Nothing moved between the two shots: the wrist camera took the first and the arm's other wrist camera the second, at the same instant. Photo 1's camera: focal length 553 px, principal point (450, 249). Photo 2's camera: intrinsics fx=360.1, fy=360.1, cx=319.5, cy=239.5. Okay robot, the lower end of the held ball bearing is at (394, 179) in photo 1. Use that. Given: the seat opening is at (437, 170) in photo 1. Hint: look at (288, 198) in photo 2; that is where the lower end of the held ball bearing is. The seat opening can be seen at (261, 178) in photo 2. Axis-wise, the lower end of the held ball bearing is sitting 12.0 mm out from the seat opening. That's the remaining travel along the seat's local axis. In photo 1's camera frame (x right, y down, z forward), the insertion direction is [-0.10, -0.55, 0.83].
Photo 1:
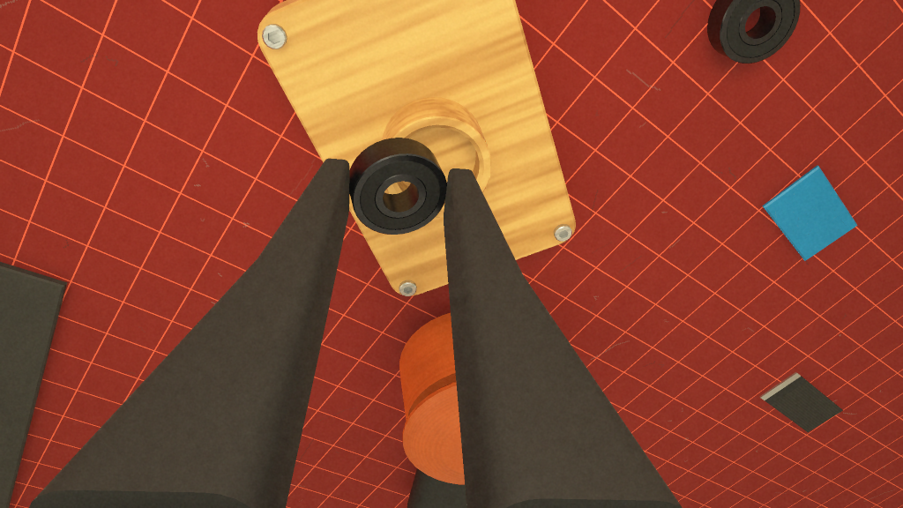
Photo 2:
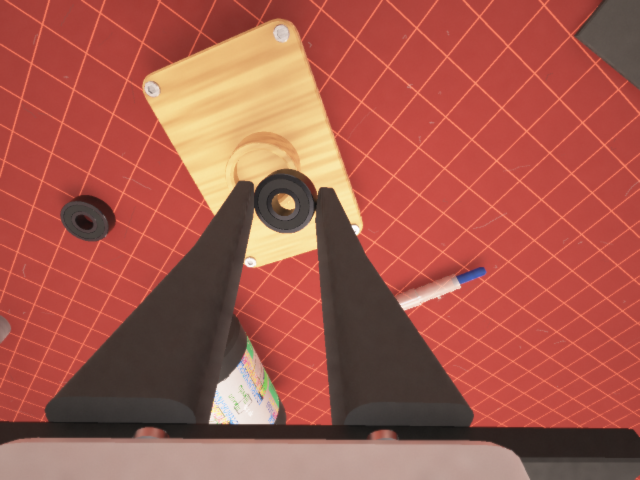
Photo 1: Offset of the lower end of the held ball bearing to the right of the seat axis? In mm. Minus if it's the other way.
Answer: -12

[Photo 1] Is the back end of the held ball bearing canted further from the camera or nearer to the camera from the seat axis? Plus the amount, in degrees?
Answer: further, 7.8 degrees

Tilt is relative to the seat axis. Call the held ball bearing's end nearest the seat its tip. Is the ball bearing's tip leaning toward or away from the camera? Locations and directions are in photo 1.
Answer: It's leaning toward the camera.

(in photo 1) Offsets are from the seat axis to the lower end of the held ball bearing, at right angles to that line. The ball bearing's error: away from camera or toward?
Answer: Toward the camera.

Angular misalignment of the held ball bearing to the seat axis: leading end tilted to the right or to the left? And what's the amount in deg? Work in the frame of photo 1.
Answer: left, 9.2 degrees
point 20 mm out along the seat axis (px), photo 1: (443, 204)
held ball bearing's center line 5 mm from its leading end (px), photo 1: (398, 190)
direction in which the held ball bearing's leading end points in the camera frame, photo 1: [-0.27, -0.63, 0.73]
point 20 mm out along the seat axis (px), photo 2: (254, 198)
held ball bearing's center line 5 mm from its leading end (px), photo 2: (285, 202)
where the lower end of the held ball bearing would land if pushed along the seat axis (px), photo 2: (290, 186)
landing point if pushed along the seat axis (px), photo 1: (393, 160)

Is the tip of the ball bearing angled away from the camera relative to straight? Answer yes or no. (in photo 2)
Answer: yes

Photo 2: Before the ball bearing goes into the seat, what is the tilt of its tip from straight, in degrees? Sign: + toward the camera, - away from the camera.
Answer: -3.8°
